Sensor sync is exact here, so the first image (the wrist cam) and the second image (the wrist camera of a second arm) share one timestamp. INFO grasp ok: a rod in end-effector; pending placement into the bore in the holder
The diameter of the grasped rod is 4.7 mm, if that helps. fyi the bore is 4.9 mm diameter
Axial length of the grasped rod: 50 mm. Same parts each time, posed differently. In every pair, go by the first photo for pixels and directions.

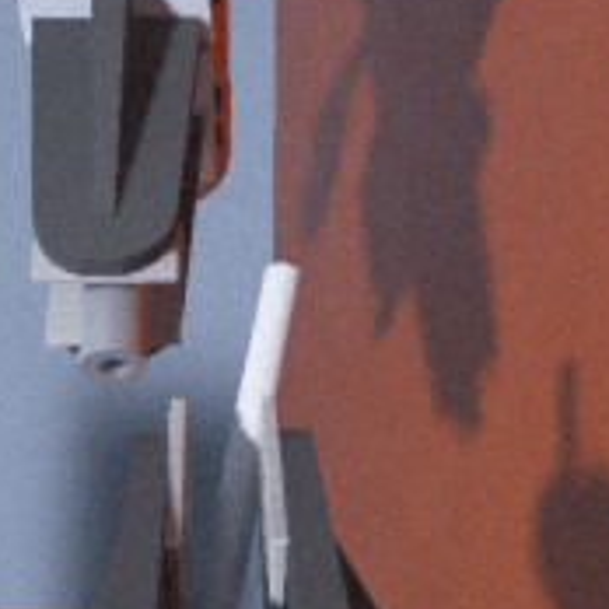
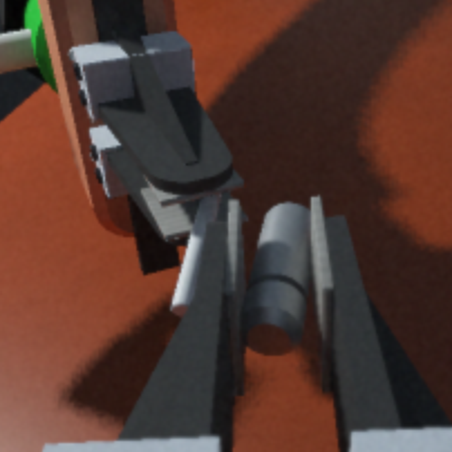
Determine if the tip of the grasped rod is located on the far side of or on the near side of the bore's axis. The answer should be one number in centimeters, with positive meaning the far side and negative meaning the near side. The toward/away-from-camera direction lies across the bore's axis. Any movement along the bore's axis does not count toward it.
-2.5
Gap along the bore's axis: 0.1 cm

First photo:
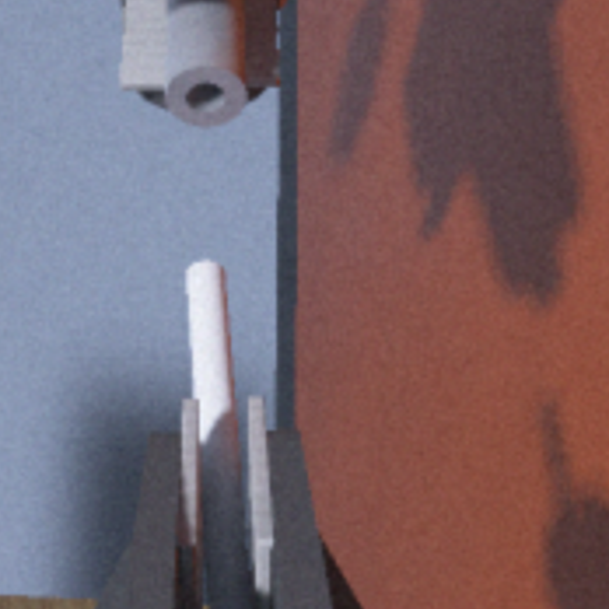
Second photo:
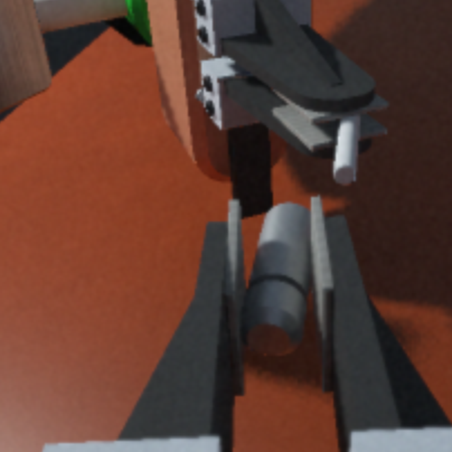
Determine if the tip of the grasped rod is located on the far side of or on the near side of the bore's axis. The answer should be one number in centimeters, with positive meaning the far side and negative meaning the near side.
0.9
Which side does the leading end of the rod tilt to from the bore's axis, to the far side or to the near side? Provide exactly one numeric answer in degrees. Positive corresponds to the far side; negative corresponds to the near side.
-0.2
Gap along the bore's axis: 1.9 cm

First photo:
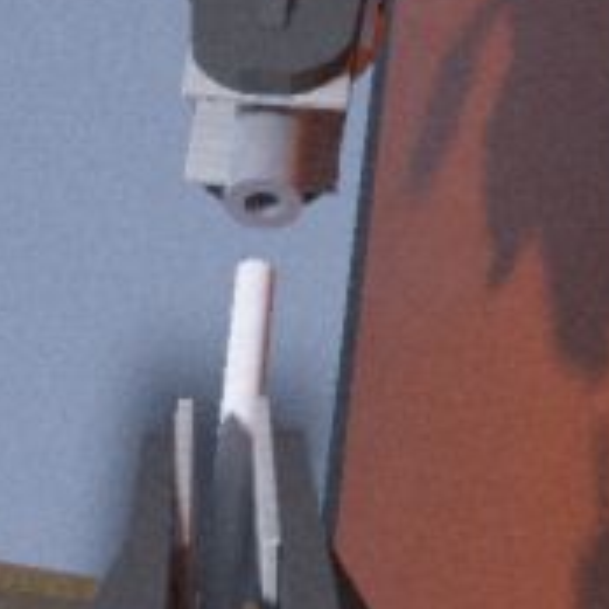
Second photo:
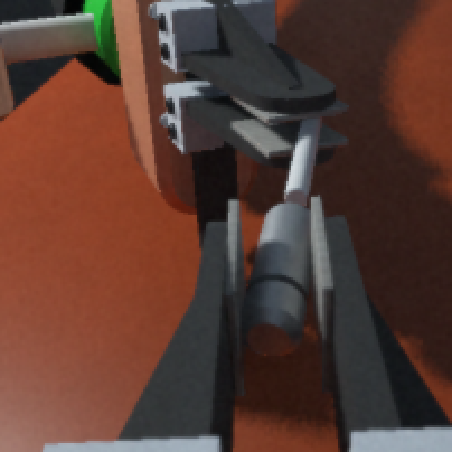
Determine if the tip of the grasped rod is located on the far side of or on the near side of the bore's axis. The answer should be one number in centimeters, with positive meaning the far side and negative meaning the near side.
0.0
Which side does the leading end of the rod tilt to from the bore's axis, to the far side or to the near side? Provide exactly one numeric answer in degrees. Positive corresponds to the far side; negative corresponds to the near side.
-0.2
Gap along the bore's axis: 1.0 cm

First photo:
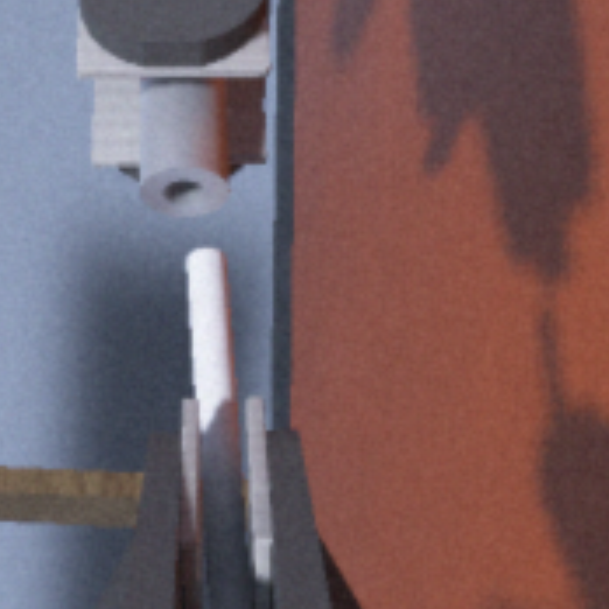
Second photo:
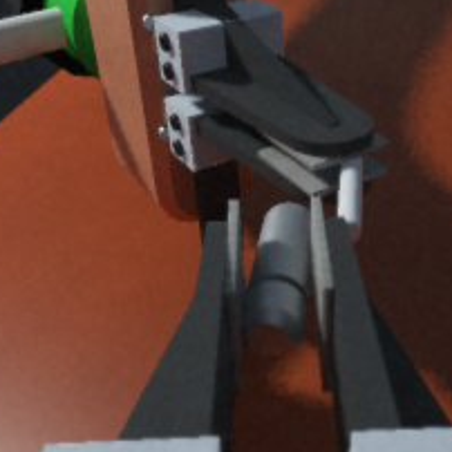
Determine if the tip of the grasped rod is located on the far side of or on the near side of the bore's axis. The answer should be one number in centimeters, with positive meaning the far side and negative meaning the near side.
1.1
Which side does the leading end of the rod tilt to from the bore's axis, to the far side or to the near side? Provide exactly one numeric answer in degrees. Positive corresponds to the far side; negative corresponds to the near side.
1.0
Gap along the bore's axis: 0.2 cm

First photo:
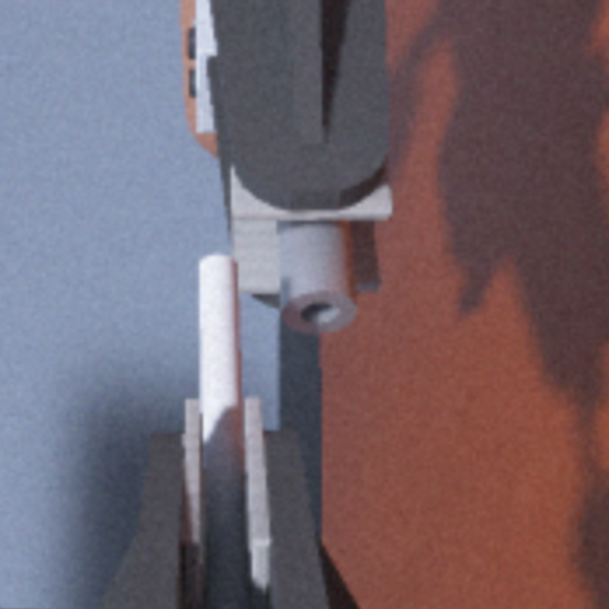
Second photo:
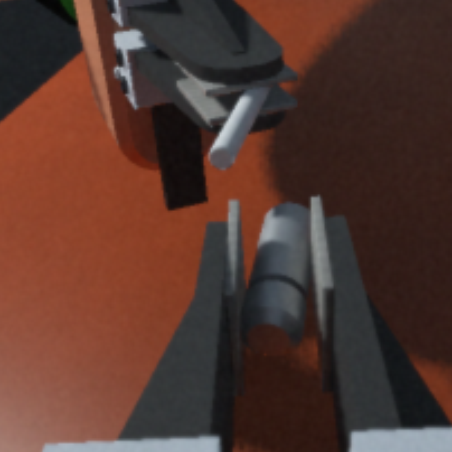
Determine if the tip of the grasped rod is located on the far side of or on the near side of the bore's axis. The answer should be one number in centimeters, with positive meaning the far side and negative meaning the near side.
-1.3
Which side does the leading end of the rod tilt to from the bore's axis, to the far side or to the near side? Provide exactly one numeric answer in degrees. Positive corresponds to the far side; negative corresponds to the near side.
-3.2
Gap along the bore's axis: 0.1 cm

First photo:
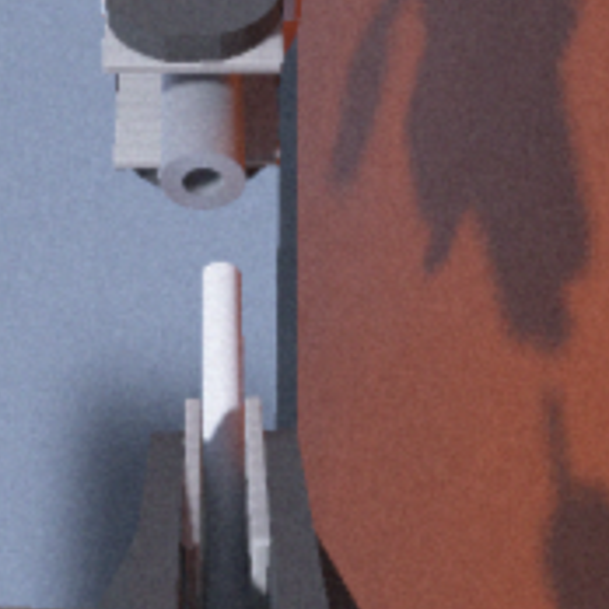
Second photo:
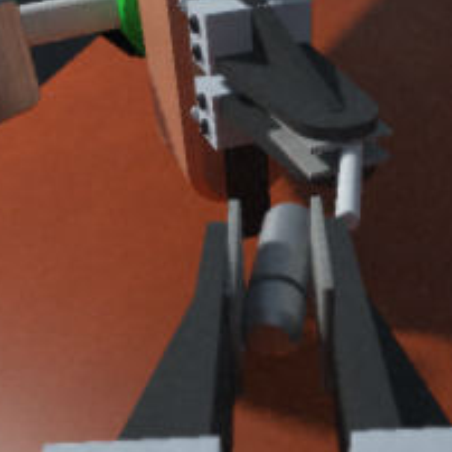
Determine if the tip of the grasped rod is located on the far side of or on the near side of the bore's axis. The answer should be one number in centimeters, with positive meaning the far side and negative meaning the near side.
1.0
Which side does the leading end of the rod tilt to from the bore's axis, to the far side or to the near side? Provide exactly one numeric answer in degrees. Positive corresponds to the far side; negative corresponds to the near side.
0.3
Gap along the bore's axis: 0.5 cm
